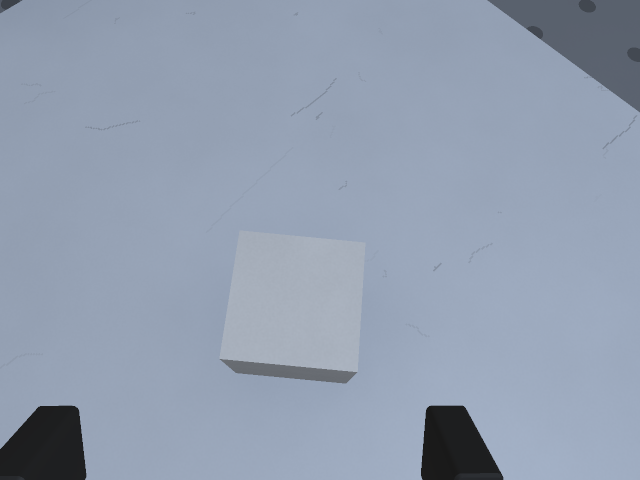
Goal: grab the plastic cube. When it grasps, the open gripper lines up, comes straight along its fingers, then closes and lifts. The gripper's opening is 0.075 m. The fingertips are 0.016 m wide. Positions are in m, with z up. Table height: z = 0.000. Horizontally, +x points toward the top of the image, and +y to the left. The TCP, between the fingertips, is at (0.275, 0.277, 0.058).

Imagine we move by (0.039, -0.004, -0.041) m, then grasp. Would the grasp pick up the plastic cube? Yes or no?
Yes
